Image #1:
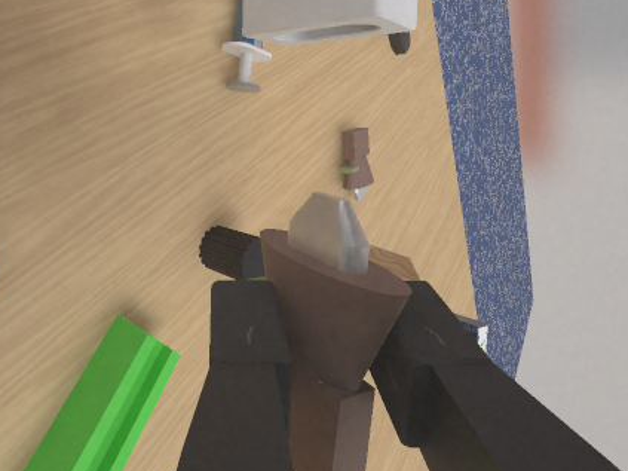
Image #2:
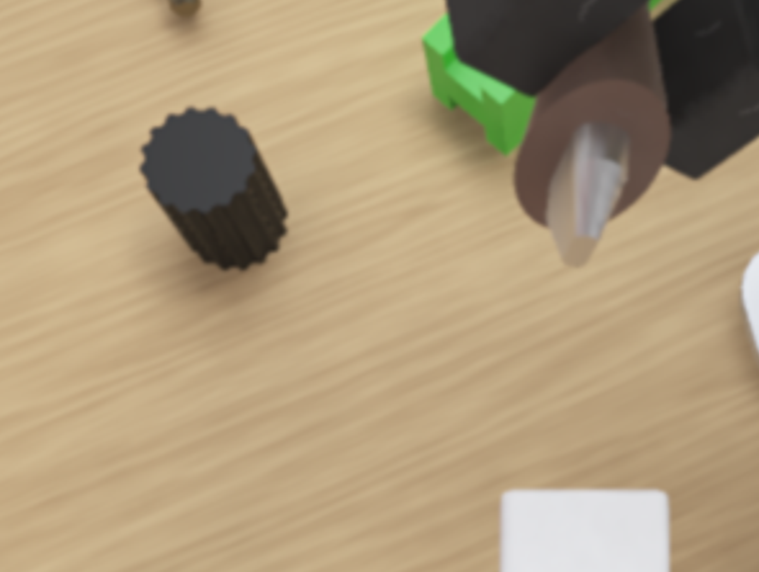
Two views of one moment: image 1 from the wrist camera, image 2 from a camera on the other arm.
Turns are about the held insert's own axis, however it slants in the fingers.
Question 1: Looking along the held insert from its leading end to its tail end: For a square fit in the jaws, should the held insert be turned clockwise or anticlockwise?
clockwise
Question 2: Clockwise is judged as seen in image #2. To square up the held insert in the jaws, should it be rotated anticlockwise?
no
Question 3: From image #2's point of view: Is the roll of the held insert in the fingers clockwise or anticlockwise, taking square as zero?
anticlockwise
